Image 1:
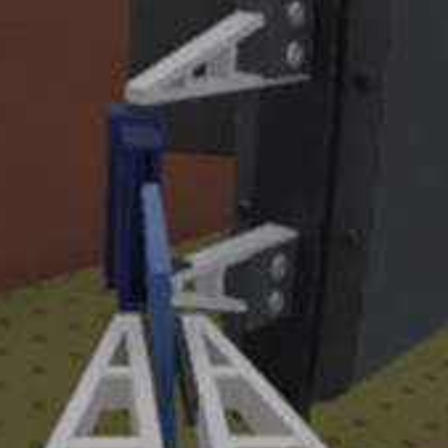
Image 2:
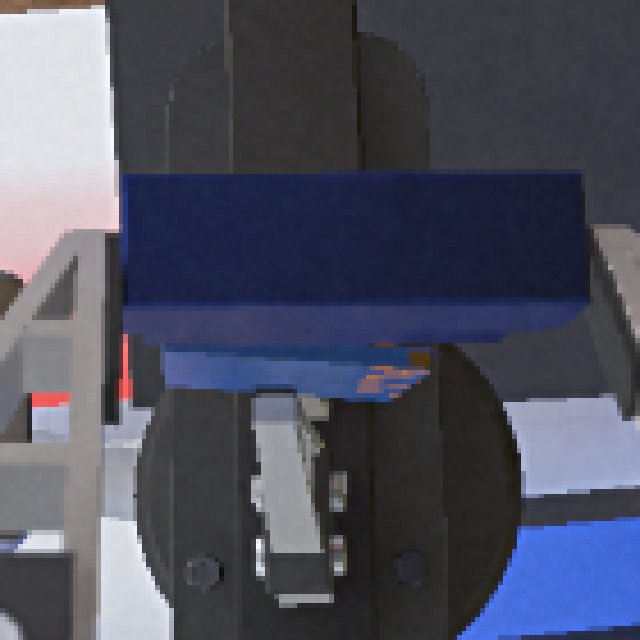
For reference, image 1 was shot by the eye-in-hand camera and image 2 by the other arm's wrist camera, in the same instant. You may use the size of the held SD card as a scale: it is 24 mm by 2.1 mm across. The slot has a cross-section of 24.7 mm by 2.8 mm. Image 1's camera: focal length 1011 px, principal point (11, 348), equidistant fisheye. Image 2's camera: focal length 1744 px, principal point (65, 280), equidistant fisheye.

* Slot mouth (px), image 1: (141, 231)
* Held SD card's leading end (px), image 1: (154, 268)
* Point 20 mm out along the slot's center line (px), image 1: (152, 276)
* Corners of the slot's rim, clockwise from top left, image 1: (134, 153), (153, 153), (147, 305), (129, 304)
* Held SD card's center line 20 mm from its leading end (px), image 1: (160, 328)
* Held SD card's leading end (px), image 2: (297, 350)
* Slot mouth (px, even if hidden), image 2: (322, 307)
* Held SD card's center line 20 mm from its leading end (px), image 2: (284, 372)
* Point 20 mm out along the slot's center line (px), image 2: (299, 349)
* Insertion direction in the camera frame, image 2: [-0.04, -0.20, -0.98]
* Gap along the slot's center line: 17.9 mm
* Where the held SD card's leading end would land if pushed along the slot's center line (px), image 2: (317, 312)
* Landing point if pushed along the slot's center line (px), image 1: (144, 228)

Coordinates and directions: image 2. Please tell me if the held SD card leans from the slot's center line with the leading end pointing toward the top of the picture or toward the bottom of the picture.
Down

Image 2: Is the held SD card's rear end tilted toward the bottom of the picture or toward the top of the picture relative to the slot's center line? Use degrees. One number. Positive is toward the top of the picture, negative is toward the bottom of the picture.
3

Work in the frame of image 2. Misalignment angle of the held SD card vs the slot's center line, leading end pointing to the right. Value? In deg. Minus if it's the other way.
-1

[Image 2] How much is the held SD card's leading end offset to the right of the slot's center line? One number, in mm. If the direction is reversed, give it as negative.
-0.4

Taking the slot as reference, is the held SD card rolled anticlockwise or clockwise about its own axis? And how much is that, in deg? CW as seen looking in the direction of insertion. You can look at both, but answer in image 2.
5° anticlockwise

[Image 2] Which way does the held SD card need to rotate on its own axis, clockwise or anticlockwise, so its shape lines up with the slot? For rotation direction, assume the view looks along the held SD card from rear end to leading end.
Clockwise

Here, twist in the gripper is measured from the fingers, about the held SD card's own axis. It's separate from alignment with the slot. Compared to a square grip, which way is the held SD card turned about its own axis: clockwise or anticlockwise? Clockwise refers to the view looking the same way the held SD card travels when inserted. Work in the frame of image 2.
Anticlockwise

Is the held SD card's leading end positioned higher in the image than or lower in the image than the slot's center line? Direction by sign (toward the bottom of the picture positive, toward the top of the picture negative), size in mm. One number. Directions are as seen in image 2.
0.4
